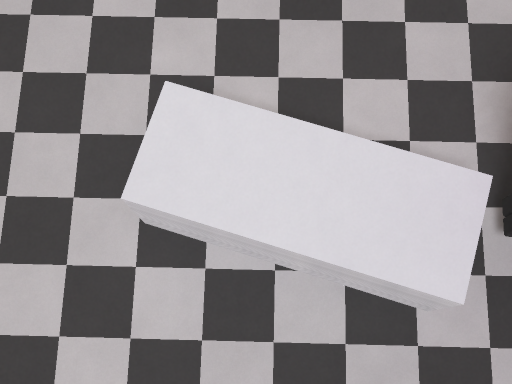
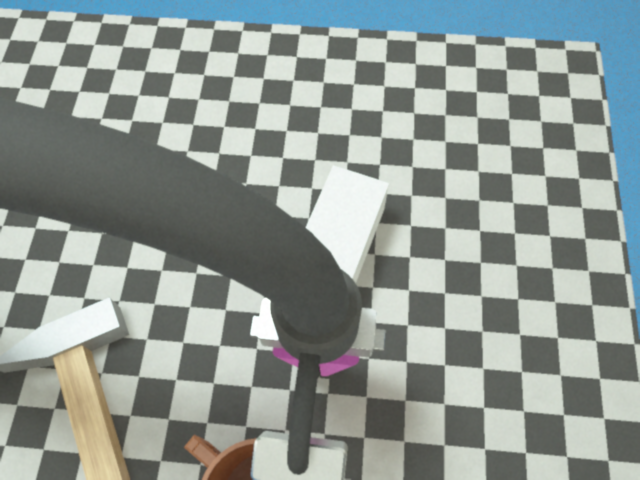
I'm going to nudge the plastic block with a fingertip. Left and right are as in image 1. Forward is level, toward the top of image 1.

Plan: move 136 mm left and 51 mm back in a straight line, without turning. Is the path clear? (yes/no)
no
